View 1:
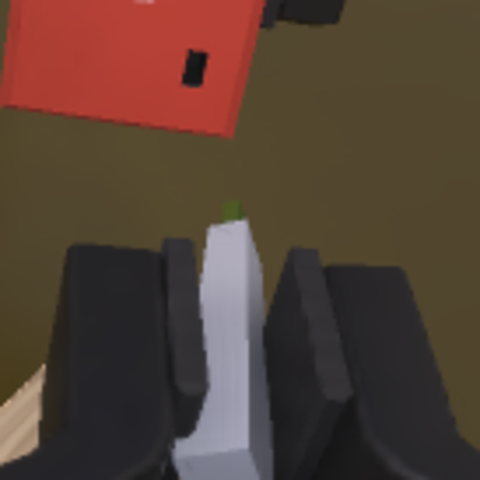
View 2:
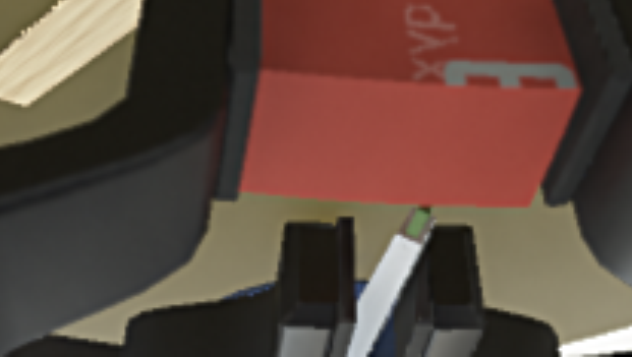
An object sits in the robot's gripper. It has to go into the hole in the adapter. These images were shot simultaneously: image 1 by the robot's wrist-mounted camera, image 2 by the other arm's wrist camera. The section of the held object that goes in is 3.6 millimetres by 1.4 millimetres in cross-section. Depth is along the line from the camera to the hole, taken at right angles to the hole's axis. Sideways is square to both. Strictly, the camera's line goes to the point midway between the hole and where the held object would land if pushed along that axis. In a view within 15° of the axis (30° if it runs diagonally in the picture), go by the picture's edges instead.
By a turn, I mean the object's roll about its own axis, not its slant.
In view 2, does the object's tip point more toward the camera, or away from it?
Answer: toward
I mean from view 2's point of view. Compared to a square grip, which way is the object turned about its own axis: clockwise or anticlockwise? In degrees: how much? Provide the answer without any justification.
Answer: clockwise, 27°
